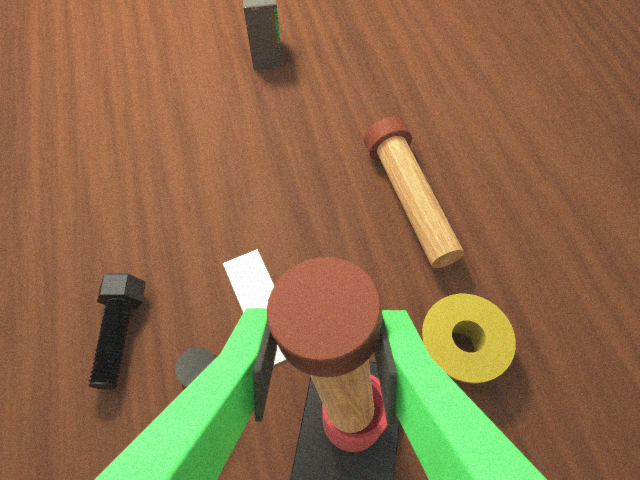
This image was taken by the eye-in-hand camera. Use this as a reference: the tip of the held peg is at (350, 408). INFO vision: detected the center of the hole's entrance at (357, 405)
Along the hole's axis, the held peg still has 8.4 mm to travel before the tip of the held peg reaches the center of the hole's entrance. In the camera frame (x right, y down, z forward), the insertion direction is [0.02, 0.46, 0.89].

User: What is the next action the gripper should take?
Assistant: Tilt the held peg's rear end 7 degrees to the right and 5 degrees toward the bottom of the picture, pivoting on its lower end. Move the held peg 0.4 cm to the right and 0.3 cm toward the top of the picture. Then slide it straight in.
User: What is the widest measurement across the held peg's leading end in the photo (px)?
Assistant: 48 px
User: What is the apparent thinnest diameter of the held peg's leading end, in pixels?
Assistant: 47 px
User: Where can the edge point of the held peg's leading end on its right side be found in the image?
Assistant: (374, 407)
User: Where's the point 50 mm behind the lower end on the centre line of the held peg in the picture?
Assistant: (341, 373)
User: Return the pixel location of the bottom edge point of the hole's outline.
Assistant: (358, 433)
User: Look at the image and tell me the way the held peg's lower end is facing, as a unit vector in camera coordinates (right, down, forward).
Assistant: [0.13, 0.53, 0.84]
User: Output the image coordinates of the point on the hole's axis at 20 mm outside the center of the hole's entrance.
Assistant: (359, 397)
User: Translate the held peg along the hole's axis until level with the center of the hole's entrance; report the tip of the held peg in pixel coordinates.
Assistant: (349, 411)
